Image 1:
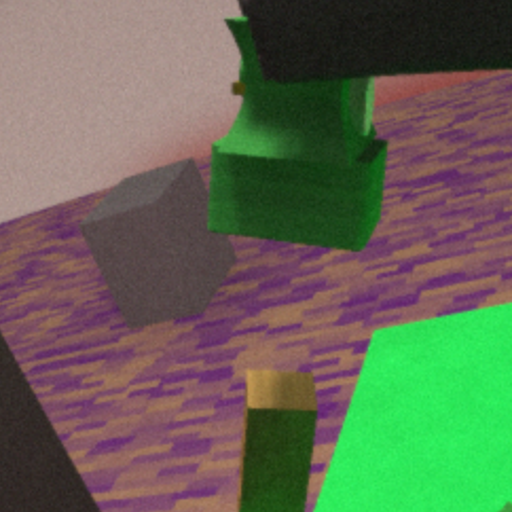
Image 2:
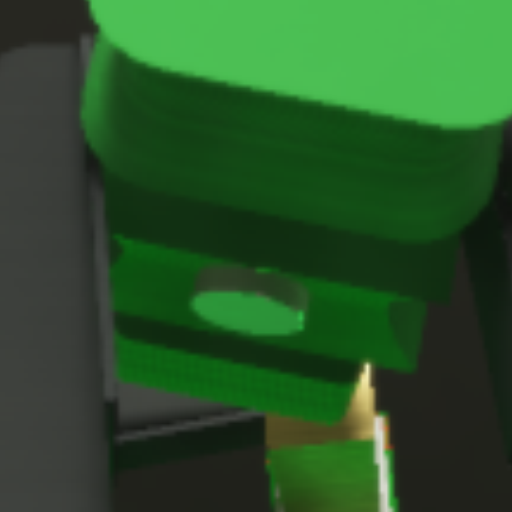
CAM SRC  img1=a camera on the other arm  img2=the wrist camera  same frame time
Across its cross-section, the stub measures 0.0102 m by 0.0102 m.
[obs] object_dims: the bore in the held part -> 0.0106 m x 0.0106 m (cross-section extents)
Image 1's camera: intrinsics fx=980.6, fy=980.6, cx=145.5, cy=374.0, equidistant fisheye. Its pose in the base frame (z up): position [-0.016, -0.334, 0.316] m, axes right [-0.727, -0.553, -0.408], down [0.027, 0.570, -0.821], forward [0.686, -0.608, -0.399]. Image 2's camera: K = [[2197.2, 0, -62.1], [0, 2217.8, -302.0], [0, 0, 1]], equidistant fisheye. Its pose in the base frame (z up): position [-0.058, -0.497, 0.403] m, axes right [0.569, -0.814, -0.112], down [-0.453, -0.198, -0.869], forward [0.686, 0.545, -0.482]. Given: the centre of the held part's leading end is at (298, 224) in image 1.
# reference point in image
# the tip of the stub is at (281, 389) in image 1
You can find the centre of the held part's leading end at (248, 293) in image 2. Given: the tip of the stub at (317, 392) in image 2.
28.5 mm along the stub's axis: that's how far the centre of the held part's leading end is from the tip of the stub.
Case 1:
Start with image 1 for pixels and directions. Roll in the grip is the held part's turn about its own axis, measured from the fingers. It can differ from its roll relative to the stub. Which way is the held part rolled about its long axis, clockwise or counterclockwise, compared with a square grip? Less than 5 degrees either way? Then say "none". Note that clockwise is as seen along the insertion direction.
Clockwise
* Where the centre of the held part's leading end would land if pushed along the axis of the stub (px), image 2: (272, 396)
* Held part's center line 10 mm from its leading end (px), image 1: (304, 148)
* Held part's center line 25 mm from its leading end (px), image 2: (278, 175)
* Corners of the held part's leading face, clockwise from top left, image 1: (204, 232), (243, 199), (381, 217), (362, 253)
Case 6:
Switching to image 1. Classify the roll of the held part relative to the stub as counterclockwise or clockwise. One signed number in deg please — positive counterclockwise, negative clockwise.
-16
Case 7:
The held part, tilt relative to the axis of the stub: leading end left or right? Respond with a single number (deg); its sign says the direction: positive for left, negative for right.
0
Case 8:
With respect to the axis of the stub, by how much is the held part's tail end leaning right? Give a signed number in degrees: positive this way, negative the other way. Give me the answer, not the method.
0
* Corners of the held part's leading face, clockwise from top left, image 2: (158, 162), (385, 209), (342, 429), (105, 378)
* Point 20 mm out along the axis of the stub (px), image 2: (305, 322)
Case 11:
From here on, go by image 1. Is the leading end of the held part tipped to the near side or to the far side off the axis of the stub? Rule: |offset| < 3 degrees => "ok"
Near side
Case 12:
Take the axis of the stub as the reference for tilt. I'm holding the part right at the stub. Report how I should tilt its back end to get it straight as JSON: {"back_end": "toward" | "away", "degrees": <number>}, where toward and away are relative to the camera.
{"back_end": "toward", "degrees": 10}
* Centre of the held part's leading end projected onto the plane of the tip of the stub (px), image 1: (282, 405)
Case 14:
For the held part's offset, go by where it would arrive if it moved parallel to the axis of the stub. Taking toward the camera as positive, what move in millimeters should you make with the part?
-4.2 mm
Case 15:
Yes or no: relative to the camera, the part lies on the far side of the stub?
No
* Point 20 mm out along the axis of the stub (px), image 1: (292, 268)
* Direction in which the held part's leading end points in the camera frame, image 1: [-0.03, 0.92, 0.40]
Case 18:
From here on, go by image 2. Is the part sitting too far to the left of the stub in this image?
Yes
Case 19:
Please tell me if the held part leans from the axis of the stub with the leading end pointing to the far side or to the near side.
Far side
